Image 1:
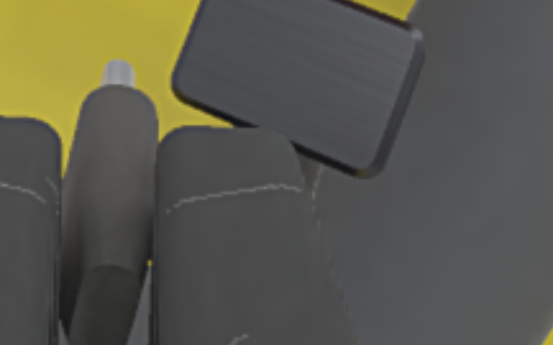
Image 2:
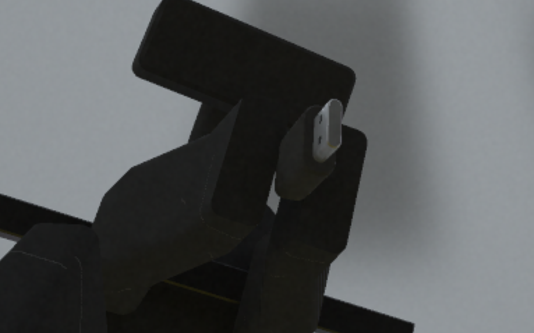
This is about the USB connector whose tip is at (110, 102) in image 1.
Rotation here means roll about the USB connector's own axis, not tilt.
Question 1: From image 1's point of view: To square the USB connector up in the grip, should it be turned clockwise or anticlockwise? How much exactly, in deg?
anticlockwise, 11°
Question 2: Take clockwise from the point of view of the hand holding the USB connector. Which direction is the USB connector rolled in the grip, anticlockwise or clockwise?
clockwise
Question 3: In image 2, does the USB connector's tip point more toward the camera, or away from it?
toward
